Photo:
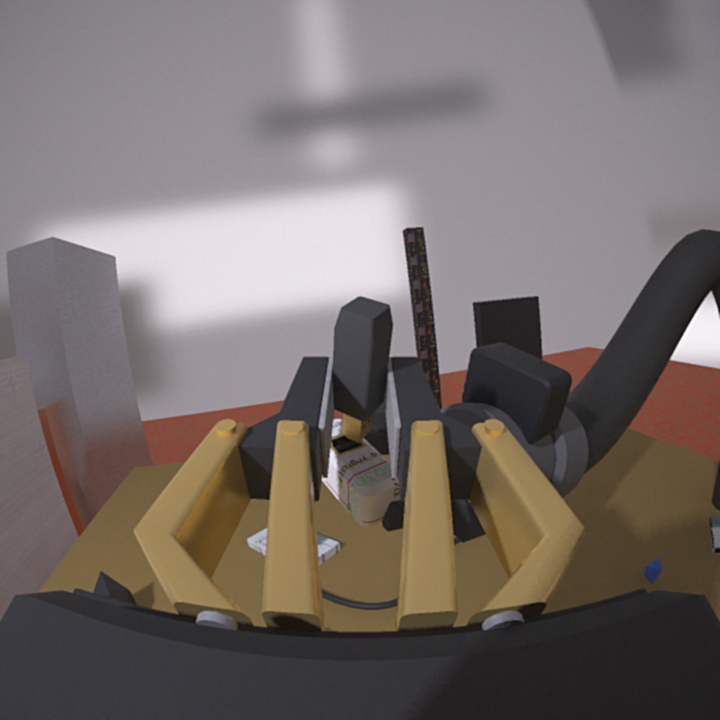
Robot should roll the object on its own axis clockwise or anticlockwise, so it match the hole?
clockwise
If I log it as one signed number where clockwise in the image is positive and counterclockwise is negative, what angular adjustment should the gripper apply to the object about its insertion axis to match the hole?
27.5°
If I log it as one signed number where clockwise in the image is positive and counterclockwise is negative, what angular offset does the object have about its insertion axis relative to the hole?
-27.5°
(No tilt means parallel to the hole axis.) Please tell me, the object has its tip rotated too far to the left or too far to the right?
Too far to the left.
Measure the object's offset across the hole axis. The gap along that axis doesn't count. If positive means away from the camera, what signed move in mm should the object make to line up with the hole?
-3.1 mm
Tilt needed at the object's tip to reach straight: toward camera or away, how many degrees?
Toward, 7.2°
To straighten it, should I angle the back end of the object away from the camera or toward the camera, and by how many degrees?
Away from the camera, 7.2 degrees
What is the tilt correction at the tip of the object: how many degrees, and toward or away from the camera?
7.2° toward the camera
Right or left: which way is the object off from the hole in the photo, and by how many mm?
Right, 3.6 mm
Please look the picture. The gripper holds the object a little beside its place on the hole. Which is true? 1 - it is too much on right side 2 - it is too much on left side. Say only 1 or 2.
1
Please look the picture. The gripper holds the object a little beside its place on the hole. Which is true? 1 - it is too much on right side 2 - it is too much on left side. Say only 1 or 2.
1
